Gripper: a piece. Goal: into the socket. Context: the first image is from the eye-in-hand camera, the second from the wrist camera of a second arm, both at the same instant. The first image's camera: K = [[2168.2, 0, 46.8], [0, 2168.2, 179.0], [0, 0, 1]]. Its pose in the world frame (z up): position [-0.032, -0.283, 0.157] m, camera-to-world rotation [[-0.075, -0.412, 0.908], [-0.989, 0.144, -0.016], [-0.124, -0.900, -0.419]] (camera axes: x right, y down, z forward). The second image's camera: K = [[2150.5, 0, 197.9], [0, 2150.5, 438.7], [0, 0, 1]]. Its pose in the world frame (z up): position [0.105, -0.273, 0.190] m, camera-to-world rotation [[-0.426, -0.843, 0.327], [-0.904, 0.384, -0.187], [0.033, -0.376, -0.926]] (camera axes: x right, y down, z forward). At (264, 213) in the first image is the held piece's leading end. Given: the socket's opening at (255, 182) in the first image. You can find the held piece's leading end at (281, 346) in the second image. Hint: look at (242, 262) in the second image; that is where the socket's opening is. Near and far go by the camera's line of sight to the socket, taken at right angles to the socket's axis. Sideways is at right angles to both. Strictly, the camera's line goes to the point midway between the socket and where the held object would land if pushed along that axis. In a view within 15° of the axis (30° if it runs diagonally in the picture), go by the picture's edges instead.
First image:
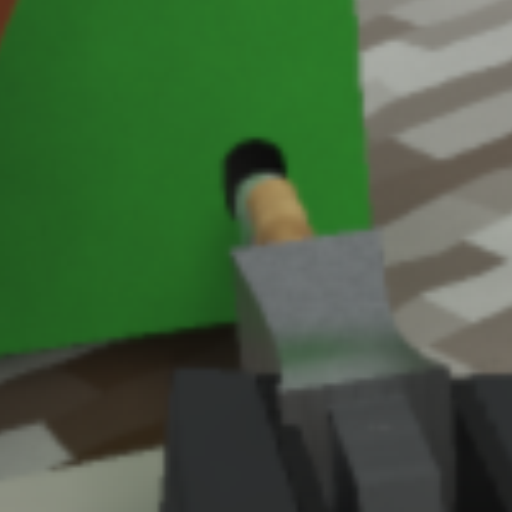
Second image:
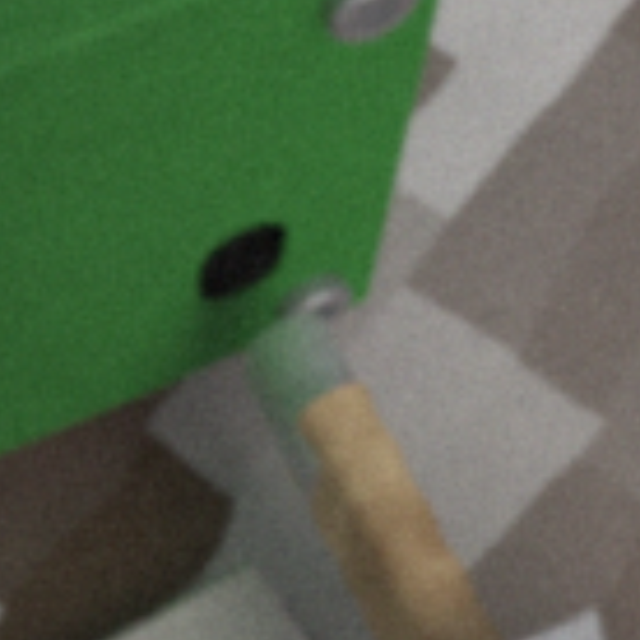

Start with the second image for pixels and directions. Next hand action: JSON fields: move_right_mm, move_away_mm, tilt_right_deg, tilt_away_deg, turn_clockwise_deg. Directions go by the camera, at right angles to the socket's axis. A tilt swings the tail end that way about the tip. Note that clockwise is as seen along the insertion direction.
{"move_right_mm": 0.3, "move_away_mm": -0.3, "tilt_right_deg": 0, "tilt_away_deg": 0, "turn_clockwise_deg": 0}
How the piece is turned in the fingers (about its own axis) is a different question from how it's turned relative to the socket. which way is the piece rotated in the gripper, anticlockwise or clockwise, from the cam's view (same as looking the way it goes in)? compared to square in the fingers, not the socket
anticlockwise
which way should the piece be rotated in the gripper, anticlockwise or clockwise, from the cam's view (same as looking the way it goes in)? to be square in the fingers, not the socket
clockwise
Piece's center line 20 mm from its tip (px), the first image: (302, 311)
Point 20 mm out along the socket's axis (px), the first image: (291, 275)
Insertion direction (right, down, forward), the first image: [-0.08, -0.41, 0.91]
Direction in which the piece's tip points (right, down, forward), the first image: [-0.07, -0.41, 0.91]
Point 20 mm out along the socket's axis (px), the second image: (383, 529)
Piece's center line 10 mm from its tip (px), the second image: (352, 480)
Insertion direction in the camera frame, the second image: [-0.43, -0.84, 0.33]
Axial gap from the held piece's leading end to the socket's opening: 6.2 mm
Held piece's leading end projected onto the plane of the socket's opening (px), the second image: (239, 265)
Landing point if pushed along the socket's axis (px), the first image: (253, 185)
